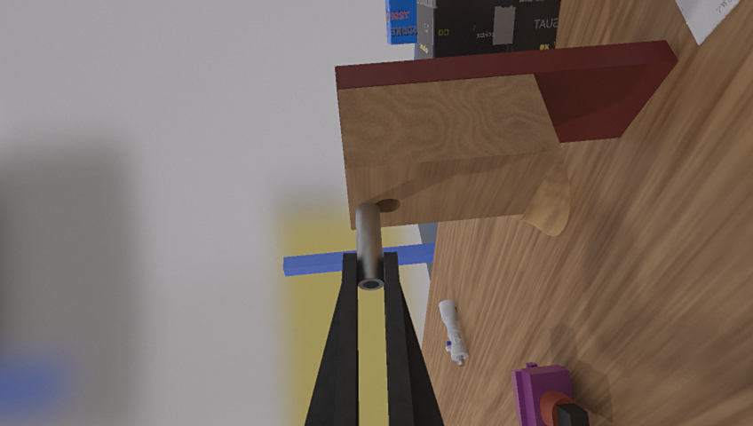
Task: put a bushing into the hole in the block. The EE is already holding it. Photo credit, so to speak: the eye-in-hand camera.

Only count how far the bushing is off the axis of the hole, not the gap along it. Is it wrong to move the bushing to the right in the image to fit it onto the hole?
No
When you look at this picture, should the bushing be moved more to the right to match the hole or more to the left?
right
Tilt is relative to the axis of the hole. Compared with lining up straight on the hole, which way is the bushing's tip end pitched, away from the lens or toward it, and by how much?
Away from the lens, 8°
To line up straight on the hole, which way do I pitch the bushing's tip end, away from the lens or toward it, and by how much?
Toward the lens, 8°
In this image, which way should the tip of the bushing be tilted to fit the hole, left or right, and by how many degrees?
Left, 3 degrees
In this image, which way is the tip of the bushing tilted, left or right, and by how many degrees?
Right, 3 degrees
